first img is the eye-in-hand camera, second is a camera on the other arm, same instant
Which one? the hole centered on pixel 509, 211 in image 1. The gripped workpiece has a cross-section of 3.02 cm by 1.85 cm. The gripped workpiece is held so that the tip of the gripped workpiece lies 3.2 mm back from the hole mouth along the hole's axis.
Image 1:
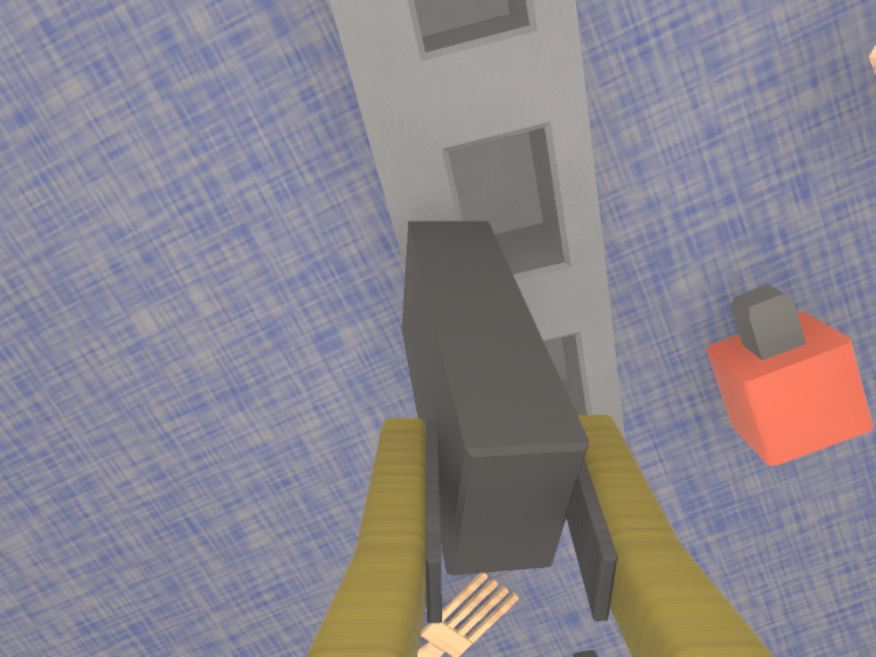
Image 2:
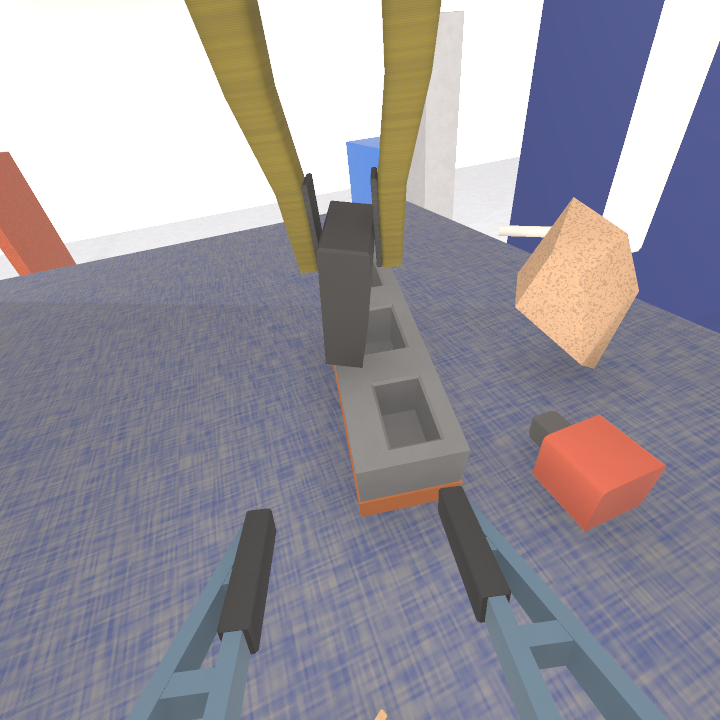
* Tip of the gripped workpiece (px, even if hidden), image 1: (442, 276)
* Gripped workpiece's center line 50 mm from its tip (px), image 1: (486, 422)
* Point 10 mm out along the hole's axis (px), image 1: (516, 227)
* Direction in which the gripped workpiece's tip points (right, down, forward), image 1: [-0.14, -0.59, 0.79]
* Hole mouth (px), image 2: (378, 327)
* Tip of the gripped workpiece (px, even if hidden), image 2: (348, 343)
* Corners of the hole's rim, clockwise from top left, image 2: (354, 311), (390, 305), (406, 345), (365, 353)
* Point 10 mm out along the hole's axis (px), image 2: (378, 314)
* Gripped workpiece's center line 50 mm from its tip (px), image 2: (348, 269)
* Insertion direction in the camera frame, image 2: [0.06, 0.66, 0.75]
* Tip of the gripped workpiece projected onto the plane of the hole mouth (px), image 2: (348, 347)
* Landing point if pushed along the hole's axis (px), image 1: (441, 270)
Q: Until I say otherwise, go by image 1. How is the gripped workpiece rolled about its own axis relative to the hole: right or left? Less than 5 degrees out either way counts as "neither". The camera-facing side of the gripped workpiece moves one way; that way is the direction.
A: Right
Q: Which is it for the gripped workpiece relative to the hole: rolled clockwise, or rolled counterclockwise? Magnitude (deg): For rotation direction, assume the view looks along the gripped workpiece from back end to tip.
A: Clockwise, 17 degrees
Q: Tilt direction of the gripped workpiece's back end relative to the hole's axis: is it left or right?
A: Right
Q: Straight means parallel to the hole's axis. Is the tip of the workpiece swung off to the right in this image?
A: No.
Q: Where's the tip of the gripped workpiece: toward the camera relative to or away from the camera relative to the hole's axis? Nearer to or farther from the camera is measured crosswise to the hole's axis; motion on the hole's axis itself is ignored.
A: Away
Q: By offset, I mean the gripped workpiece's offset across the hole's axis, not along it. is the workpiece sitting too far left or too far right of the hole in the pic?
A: too far left
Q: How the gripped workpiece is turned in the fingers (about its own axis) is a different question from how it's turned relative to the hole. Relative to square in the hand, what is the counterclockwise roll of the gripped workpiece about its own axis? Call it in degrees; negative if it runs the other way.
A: -5
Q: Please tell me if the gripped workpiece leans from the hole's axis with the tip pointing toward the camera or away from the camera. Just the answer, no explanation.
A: Toward
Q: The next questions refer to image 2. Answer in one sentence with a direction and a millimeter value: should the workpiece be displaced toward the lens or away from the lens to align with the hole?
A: It should be displaced 13.3 mm away from the lens.
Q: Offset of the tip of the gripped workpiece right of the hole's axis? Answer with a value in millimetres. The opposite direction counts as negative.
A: -17.2
